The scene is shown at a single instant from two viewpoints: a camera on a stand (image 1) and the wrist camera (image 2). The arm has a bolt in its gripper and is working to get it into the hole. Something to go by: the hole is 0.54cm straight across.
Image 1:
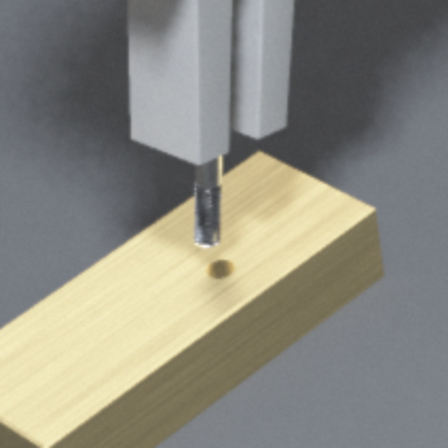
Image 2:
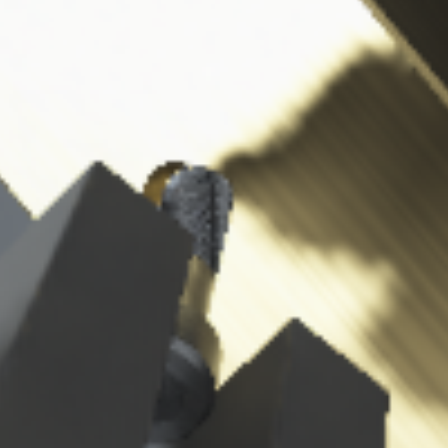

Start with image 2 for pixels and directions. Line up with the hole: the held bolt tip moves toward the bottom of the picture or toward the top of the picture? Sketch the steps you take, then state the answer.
Tip at (199, 195), hole at (178, 197)
Gap along the axis ≈ 4.4 mm
Pushed straight in, it lands at (218, 176)
Its miss has a component of 23.3 px toward the top of the picture
Scale that way ≈ 13.52 px/mm
Offset = 23.3 / 13.52 = 1.7 mm
So: Down

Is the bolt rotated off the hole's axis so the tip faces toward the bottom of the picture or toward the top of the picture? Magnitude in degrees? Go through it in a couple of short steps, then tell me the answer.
Tip at (199, 195)
10 mm back along its center line: (181, 268)
If it were straight, that would be at (151, 243)
The difference has a component of 24.4 px toward the bottom of the picture
At about 14.68 px/mm, that's 24.4 / 14.68 = 1.7 mm
Its rear end leans asin(1.7 / 10) = 10° that way, so its tip points toward the top of the picture
So: 10° up

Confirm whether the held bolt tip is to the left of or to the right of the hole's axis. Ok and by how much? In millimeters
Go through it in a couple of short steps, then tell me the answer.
Tip at (199, 195), hole at (178, 197)
Gap along the axis ≈ 4.4 mm
Pushed straight in, it lands at (218, 176)
Its miss has a component of 40.4 px to the right
Scale that way ≈ 13.42 px/mm
Offset = 40.4 / 13.42 = 3.0 mm
So: 3.0 mm right
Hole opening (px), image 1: (220, 269)
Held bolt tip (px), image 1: (207, 241)
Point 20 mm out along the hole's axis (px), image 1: (205, 181)
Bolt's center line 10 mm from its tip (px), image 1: (208, 191)
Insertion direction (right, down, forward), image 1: [0.13, 0.78, 0.61]
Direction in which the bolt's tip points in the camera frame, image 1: [-0.03, 0.90, 0.44]
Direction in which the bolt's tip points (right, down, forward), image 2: [0.00, -0.30, 0.95]
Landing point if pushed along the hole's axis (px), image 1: (210, 260)
